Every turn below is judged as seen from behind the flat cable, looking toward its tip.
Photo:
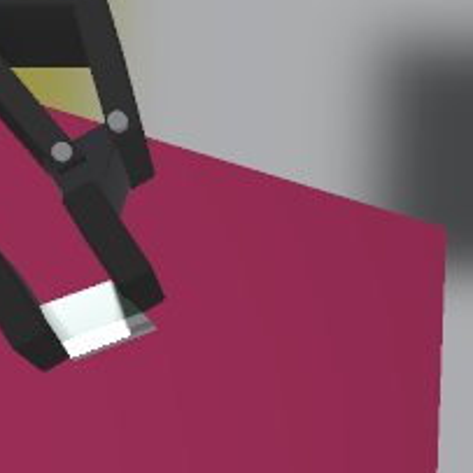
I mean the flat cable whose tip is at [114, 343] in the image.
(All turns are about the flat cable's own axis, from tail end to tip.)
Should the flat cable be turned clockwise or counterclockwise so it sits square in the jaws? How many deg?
12.2° clockwise
